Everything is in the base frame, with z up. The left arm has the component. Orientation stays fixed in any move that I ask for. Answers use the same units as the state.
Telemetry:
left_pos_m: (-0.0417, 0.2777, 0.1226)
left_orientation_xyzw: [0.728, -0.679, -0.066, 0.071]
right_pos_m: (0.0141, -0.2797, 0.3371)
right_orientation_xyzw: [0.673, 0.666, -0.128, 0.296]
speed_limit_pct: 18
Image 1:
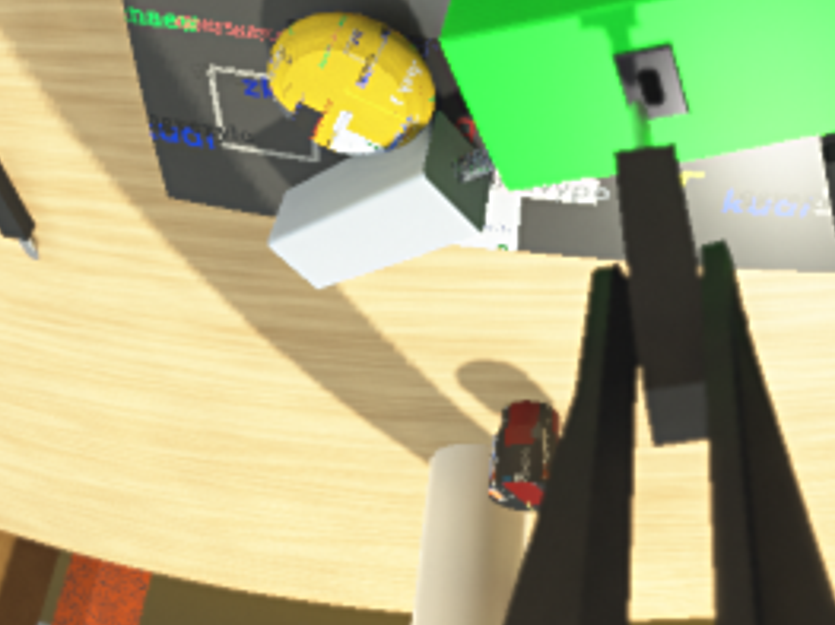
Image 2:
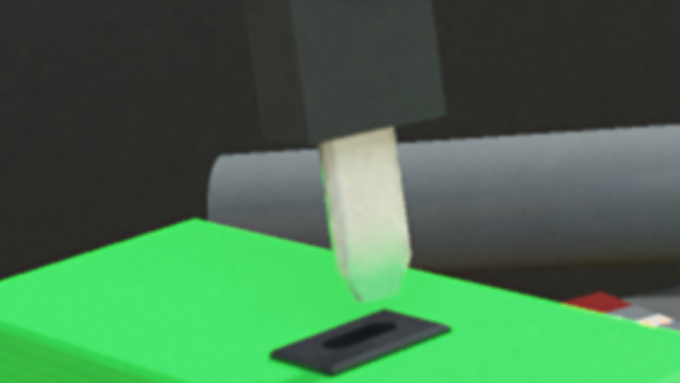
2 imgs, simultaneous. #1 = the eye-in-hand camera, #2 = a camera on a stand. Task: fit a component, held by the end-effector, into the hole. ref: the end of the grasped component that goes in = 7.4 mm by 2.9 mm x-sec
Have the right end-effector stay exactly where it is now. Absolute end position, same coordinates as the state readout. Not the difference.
(0.0141, -0.2797, 0.3371)
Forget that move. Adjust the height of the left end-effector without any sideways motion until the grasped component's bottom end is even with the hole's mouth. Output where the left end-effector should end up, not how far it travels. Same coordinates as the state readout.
(-0.0417, 0.2777, 0.1188)
